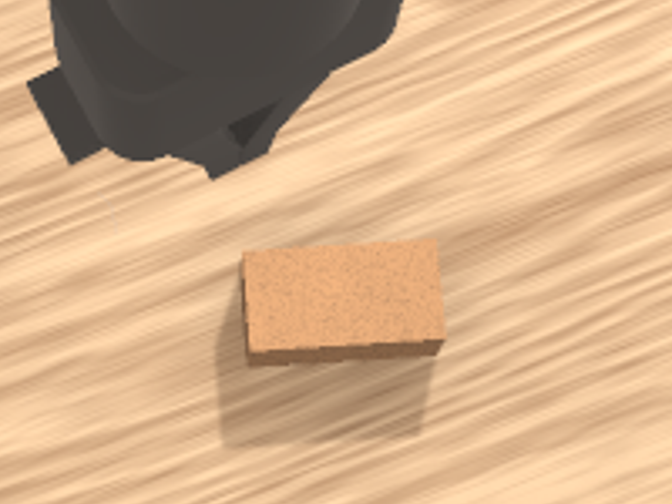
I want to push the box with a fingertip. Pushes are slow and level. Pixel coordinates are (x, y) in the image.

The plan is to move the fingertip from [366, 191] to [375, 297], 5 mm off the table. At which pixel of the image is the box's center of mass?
[340, 304]

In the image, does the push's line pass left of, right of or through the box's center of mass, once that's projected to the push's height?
Right of it

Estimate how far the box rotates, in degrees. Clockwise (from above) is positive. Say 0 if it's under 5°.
36
